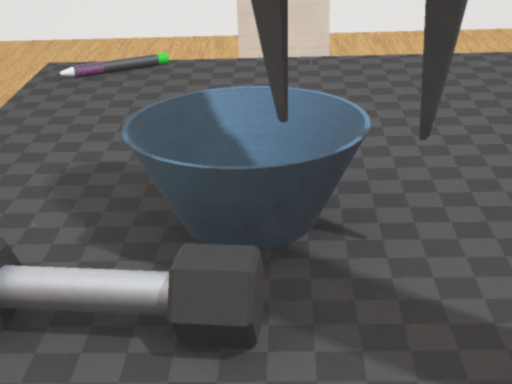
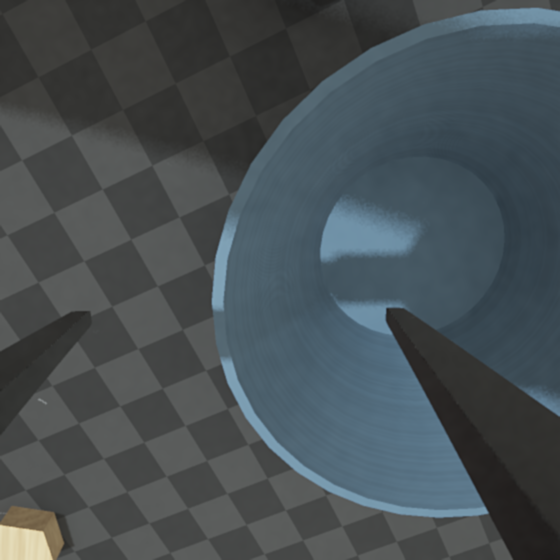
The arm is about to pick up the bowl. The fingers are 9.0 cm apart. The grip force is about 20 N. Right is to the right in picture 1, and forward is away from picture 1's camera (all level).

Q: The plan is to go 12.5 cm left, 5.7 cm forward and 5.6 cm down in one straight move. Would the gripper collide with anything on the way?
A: Yes
